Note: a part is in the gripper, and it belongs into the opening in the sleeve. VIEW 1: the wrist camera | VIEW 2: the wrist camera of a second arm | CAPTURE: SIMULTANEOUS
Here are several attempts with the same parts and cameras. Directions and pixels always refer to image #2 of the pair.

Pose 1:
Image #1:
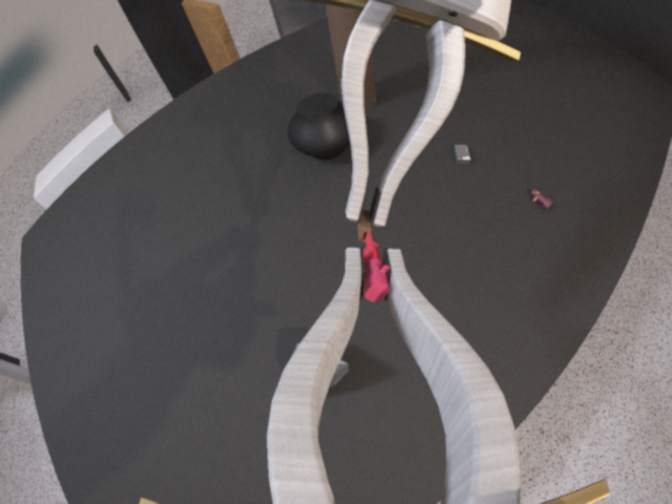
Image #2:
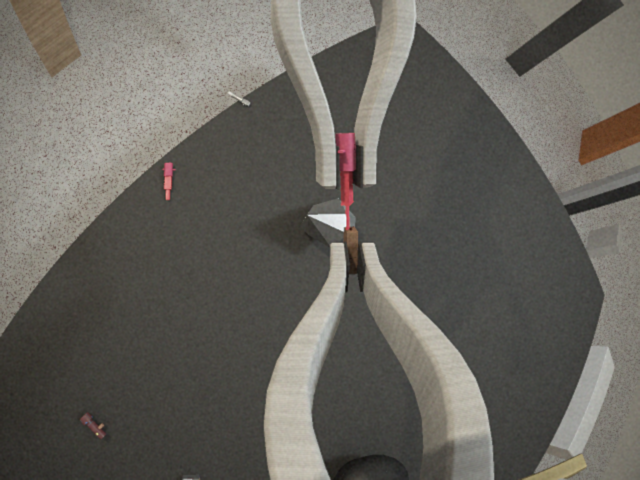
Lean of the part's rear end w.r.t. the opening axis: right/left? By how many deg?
1.5 deg left
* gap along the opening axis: 0.2 mm

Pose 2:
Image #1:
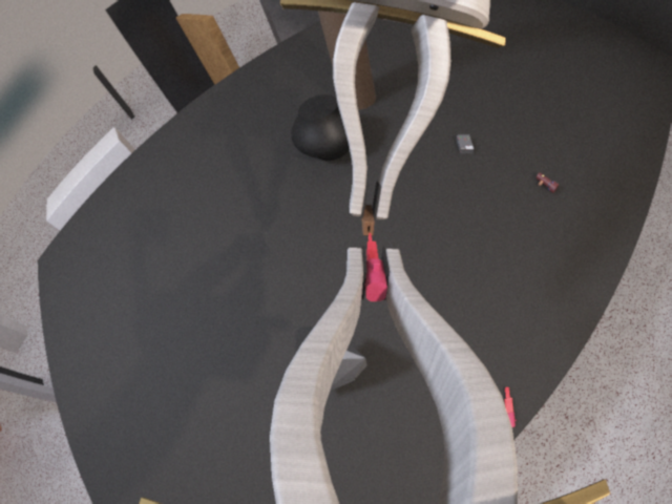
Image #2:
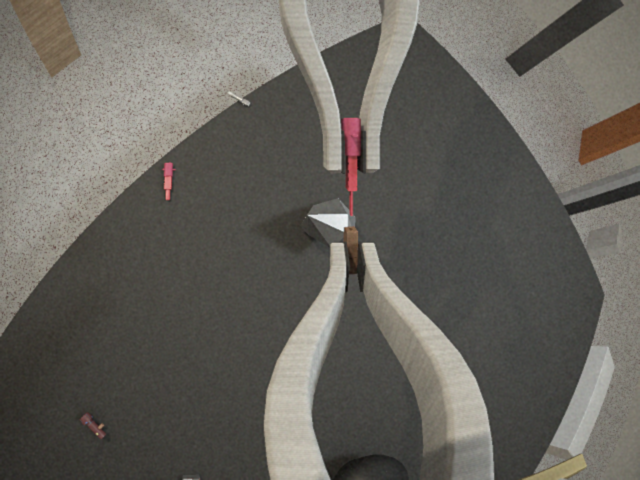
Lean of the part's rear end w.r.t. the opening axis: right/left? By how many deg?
0.0 deg
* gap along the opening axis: 7.4 mm

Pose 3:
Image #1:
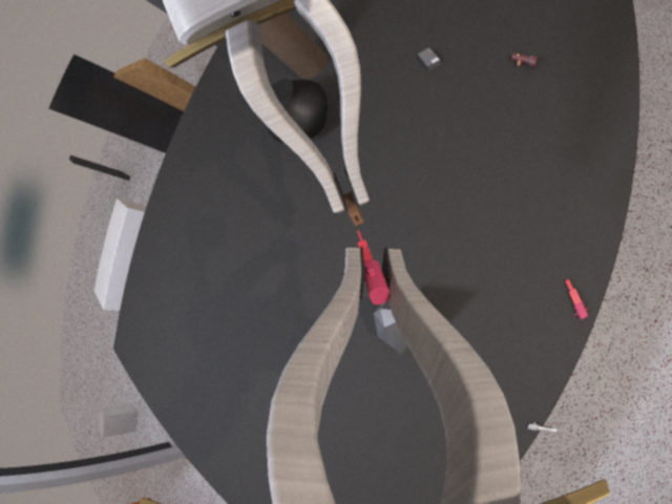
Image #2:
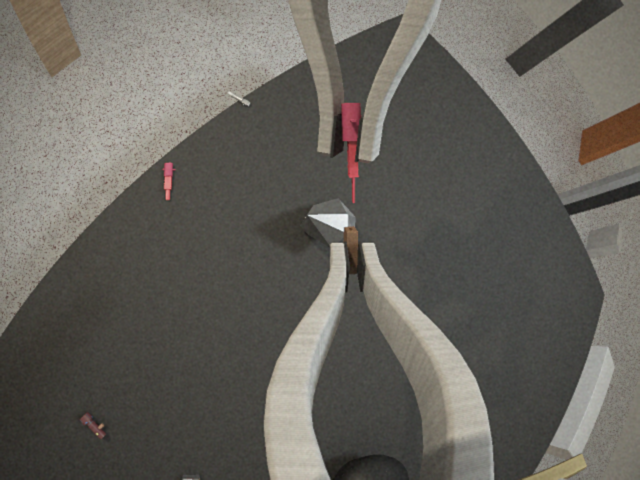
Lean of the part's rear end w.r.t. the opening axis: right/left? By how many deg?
1.3 deg left
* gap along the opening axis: 14.5 mm

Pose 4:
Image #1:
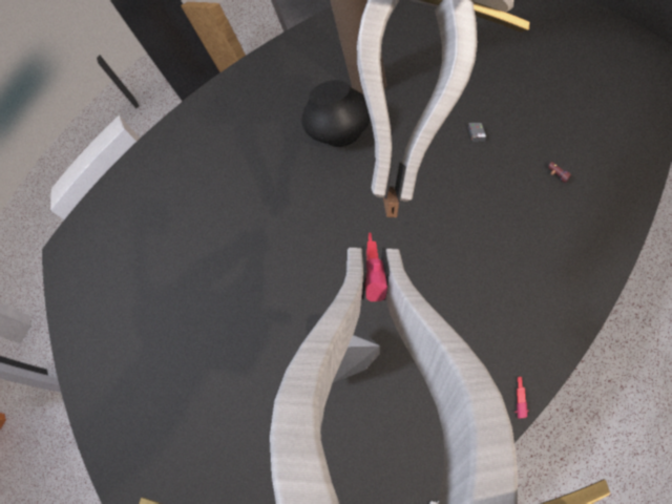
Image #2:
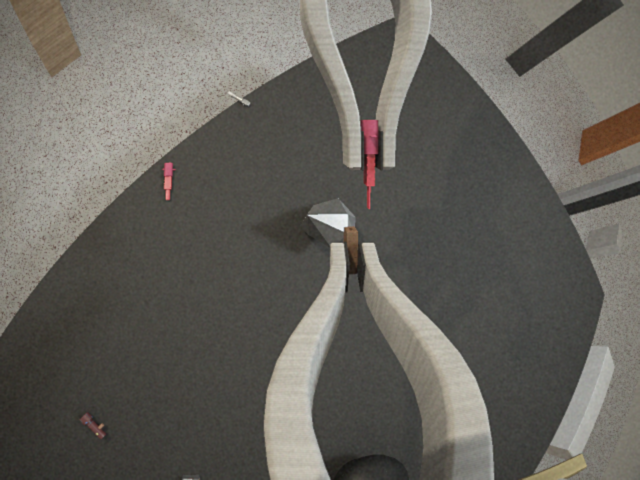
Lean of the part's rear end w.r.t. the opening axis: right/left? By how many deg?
0.3 deg left
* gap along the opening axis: 7.3 mm

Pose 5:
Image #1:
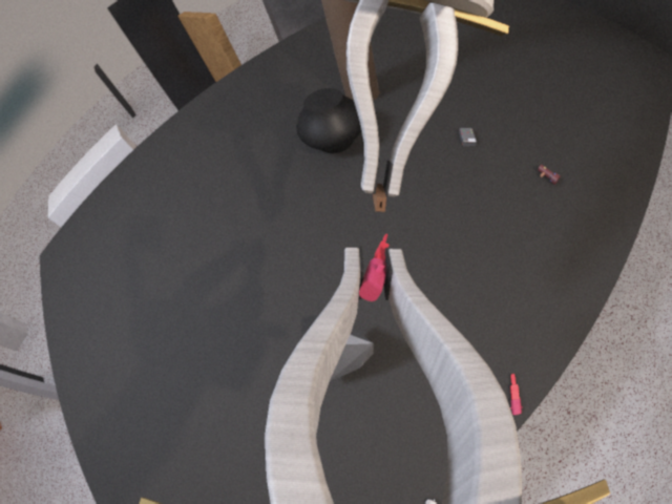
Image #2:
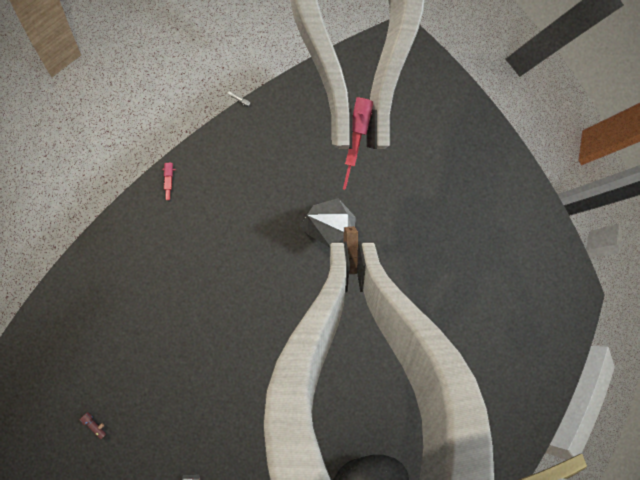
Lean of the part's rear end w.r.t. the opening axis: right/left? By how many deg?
13.3 deg right
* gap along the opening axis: 18.8 mm
